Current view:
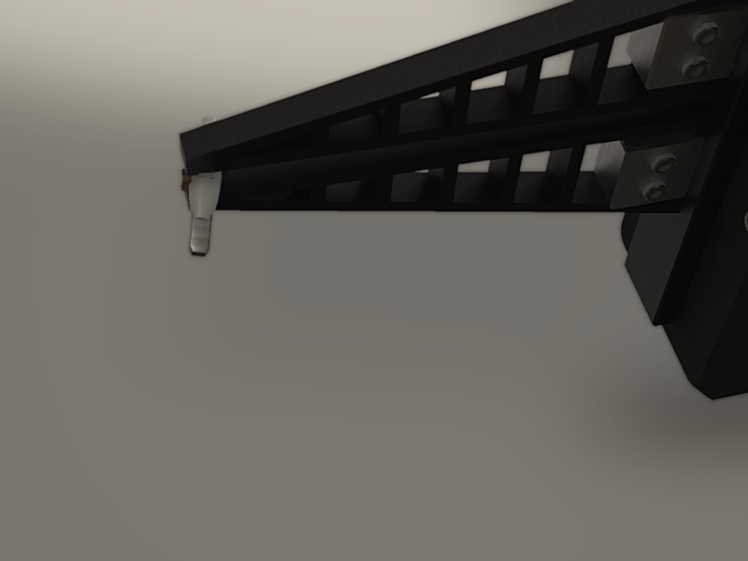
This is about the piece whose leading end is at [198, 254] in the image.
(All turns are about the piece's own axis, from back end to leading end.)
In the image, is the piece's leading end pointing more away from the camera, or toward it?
toward
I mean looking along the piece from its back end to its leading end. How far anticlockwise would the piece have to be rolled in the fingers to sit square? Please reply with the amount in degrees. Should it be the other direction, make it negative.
-8.0
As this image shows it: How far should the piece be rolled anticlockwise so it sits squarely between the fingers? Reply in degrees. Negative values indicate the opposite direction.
8.0
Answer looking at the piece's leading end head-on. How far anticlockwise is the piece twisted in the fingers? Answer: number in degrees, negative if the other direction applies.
-8.0
